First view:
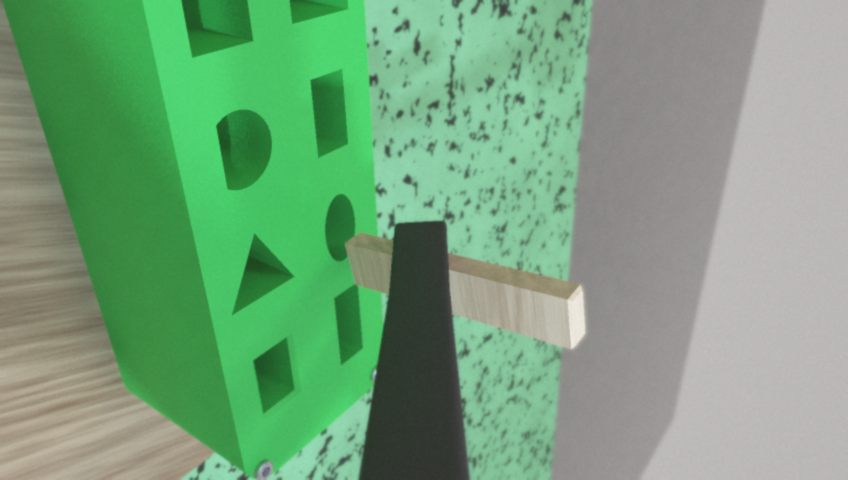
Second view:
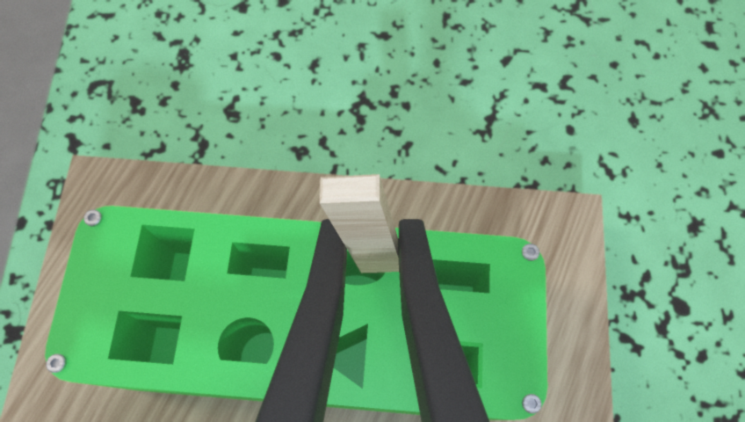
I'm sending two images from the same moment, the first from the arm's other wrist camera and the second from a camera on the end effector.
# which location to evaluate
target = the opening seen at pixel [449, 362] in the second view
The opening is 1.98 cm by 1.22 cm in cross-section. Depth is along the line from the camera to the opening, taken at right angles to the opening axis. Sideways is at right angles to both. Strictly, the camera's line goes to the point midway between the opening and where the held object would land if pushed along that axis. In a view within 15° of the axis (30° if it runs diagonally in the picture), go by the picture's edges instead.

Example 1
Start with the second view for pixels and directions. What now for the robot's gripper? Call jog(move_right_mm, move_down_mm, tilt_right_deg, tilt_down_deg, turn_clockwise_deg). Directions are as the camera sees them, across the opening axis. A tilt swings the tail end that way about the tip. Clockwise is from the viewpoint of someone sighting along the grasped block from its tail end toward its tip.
jog(22.3, 33.2, 7, 0, 5)

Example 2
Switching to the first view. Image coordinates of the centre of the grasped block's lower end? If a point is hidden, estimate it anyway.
x=355, y=258

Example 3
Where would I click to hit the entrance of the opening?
x=278, y=377

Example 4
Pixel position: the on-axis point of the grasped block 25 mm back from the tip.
x=423, y=276

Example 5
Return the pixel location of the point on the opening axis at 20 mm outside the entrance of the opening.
x=329, y=406

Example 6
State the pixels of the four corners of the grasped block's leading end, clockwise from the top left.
x=345, y=243, x=356, y=235, x=365, y=271, x=354, y=280

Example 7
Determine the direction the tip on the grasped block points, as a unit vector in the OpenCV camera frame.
[-0.79, -0.18, 0.59]

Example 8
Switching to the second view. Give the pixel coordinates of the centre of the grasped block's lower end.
x=382, y=263

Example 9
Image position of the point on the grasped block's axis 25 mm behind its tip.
x=373, y=242

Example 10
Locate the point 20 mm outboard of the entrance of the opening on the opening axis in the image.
x=457, y=356

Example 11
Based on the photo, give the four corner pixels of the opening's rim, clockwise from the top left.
x=420, y=341, x=479, y=346, x=478, y=384, x=418, y=379

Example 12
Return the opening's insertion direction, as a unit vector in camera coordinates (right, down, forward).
[0.00, 0.33, 0.94]

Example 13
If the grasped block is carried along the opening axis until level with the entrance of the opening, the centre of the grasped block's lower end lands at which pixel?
x=382, y=265

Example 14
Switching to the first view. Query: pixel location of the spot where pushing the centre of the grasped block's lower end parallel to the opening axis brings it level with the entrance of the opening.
x=346, y=254
